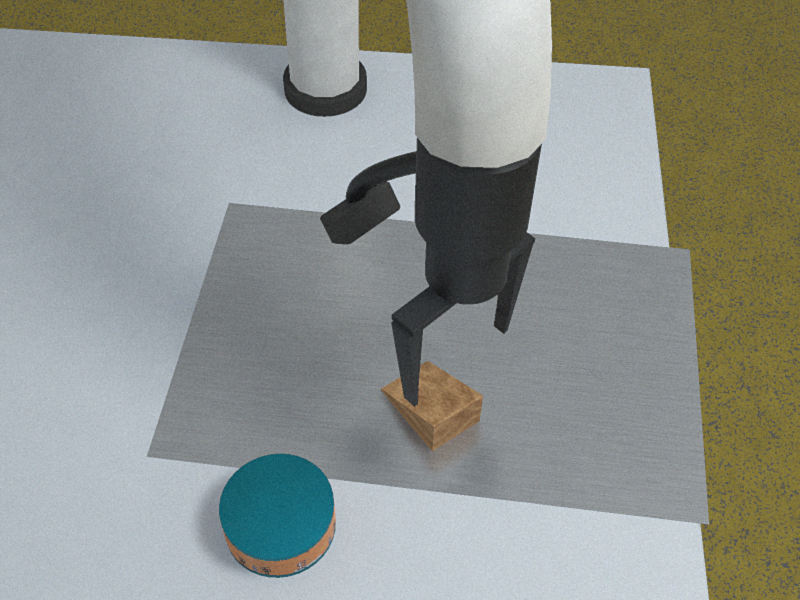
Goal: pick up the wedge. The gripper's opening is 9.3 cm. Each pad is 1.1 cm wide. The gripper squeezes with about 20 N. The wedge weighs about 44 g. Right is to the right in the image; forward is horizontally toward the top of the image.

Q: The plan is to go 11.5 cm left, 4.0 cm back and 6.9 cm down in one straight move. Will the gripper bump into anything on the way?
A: Yes.
